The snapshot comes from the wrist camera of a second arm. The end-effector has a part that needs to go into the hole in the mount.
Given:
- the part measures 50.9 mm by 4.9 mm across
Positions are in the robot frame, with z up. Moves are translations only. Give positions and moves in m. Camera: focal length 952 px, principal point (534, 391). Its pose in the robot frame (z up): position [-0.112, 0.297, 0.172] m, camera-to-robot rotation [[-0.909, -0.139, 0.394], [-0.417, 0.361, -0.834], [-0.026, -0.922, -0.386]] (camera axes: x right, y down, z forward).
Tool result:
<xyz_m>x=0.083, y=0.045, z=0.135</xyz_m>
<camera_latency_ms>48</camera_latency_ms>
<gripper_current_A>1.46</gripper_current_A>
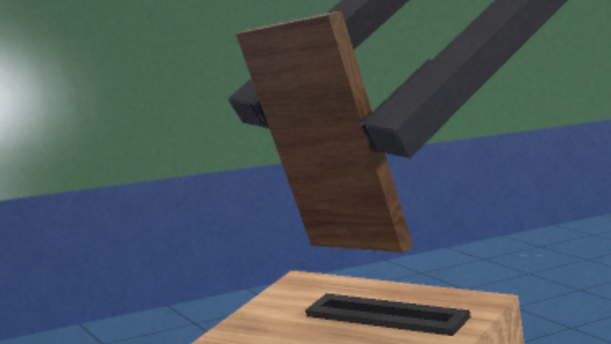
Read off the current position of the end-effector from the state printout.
x=0.083, y=0.045, z=0.135
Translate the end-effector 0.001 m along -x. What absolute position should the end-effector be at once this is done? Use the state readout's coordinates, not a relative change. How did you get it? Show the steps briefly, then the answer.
Now at x=0.083, y=0.045, z=0.135
Move by x=-0.001, y=0.000, z=0.000
x: 0.083 - 0.001 = 0.082
y: 0.045 + 0.000 = 0.045
z: 0.135 + 0.000 = 0.135
=> x=0.082, y=0.045, z=0.135
